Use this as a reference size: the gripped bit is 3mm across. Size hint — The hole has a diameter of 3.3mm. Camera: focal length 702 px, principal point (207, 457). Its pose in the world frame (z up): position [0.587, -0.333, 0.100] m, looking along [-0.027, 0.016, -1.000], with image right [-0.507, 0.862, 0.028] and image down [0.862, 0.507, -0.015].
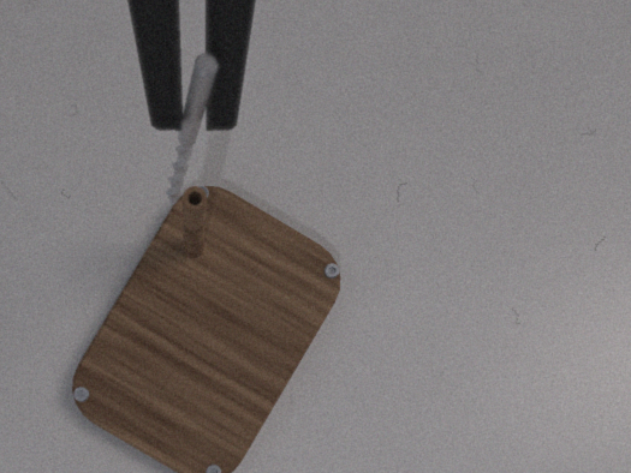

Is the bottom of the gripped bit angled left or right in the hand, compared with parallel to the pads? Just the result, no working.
Left
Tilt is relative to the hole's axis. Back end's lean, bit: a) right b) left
a
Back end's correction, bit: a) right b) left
b
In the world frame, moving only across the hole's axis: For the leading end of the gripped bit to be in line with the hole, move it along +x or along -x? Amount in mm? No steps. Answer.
-x, 8.2 mm
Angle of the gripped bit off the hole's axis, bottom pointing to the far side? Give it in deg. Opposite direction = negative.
4
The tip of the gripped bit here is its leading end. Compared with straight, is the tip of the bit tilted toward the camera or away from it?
The tip is tilted 4° away from the camera.
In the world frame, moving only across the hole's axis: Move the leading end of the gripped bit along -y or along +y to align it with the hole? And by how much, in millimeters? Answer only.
+y, 1.0 mm
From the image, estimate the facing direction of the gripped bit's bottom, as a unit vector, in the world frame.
[0.00, -0.12, -0.99]
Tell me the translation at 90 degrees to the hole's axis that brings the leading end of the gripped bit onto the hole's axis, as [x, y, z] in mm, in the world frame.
[-8.2, 1.0, 0.0]
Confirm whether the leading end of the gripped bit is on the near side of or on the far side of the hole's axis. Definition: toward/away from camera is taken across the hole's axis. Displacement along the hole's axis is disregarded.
Near side
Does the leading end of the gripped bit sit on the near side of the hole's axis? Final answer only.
Yes
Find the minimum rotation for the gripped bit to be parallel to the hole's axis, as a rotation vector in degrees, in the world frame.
[7, 0, 0]
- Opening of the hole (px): (194, 198)
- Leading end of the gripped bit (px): (171, 197)
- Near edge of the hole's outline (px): (195, 205)
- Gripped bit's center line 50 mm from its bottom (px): (202, 80)
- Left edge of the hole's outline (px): (187, 198)
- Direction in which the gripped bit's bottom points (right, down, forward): [-0.14, -0.04, 0.99]
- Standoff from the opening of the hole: 17.6 mm
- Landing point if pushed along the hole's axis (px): (173, 226)
